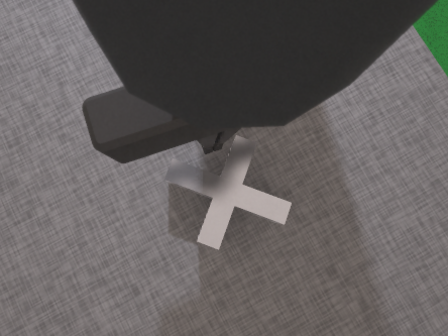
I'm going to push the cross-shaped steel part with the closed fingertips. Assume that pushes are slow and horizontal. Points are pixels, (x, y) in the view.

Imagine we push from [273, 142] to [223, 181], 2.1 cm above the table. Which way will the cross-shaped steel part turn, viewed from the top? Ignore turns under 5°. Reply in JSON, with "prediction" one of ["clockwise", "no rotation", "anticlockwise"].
{"prediction": "anticlockwise"}
